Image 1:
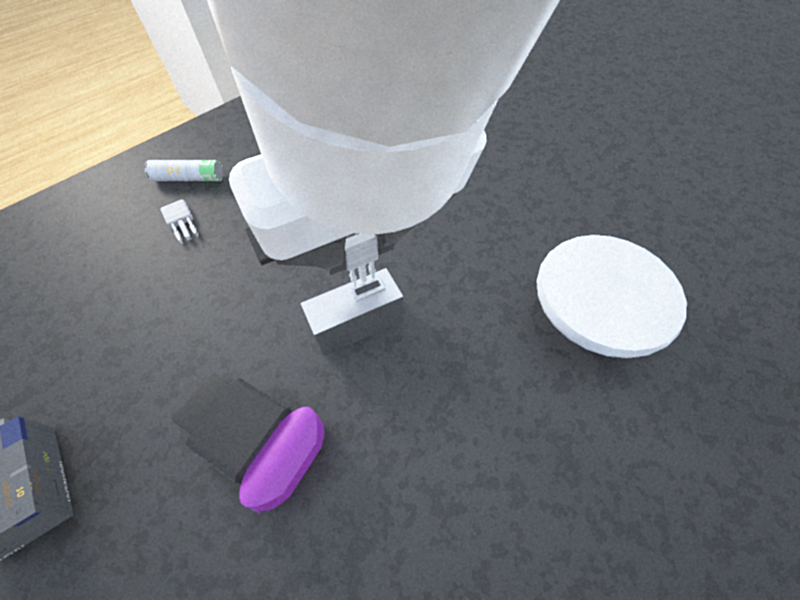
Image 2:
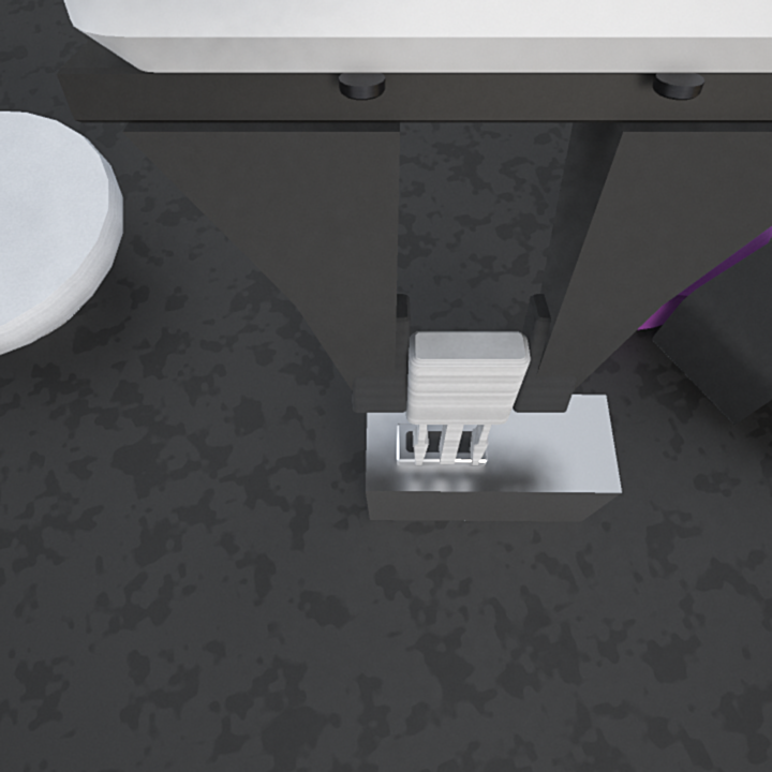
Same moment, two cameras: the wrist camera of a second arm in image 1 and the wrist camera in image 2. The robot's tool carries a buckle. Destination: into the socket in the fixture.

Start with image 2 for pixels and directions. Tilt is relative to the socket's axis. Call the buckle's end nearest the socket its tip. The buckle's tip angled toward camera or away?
toward
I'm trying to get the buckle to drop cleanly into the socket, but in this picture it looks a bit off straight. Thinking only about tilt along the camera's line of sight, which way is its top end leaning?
Away from the camera
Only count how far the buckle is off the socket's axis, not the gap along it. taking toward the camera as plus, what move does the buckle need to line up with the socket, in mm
-4.5 mm
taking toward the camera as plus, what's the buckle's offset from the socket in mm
+4.5 mm
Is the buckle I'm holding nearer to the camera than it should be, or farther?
It's nearer than it should be.
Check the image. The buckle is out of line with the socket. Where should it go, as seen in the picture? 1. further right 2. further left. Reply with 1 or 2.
2
